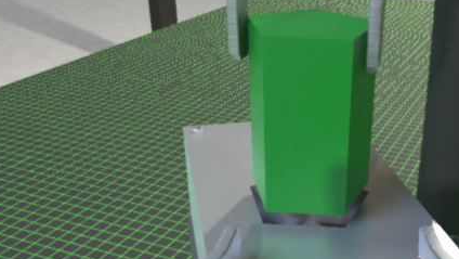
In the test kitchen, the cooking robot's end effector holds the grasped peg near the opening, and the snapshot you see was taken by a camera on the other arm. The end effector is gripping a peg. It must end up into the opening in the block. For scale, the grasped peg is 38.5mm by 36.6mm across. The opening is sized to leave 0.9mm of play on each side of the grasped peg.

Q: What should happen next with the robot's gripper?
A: It's lined up and straight, so guide it straight in.
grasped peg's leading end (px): (309, 188)
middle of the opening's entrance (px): (308, 198)
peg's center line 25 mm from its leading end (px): (310, 115)
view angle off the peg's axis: 62°
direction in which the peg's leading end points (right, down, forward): [-0.03, 0.87, 0.50]
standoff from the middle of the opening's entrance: 4 mm
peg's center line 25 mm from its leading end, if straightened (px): (310, 115)
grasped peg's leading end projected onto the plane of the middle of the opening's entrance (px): (308, 199)
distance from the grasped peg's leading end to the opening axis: 1 mm
